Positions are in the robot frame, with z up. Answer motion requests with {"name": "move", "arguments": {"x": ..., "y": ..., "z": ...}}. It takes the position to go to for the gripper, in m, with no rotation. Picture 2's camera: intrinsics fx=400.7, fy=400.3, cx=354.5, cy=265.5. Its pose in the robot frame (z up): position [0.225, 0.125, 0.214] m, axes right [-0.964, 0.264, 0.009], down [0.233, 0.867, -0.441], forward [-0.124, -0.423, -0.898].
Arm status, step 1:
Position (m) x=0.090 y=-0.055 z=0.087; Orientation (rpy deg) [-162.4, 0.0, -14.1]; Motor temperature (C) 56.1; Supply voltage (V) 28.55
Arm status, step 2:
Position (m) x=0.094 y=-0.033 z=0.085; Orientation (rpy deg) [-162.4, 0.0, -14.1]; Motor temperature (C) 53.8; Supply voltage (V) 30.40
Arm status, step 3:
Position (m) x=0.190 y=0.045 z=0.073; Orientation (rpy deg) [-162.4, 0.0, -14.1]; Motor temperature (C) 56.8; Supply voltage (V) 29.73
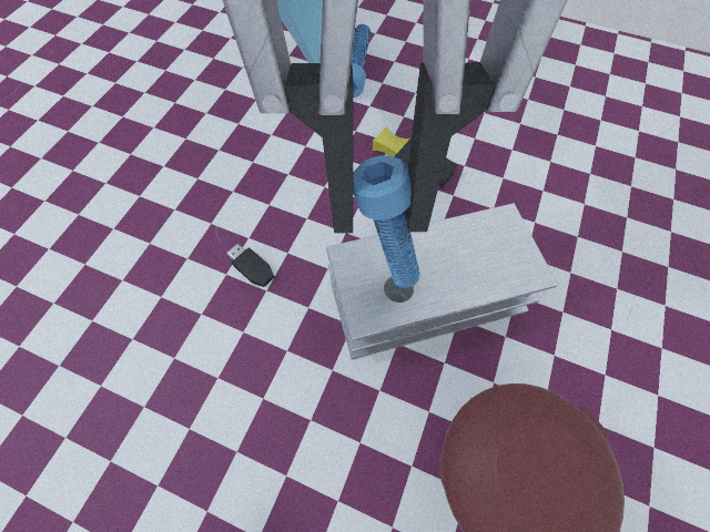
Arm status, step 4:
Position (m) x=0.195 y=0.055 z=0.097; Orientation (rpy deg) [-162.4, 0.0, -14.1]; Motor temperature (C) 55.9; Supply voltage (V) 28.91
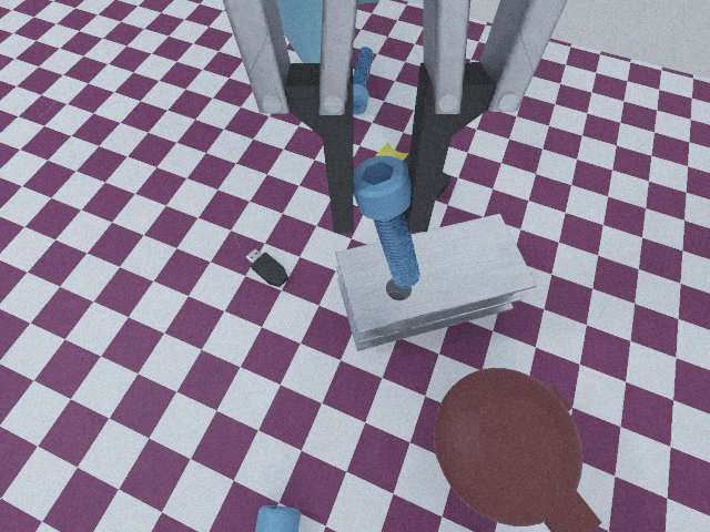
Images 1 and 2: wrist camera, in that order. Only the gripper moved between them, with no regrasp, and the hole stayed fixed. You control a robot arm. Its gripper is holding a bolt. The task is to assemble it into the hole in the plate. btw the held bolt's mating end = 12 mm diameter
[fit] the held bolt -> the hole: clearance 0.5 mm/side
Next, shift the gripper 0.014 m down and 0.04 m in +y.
{"name": "move", "arguments": {"x": 0.195, "y": 0.095, "z": 0.083}}
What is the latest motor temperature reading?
55.9 C
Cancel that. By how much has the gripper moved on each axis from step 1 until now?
x=0.105 y=0.110 z=0.010
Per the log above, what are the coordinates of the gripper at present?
x=0.195 y=0.055 z=0.097
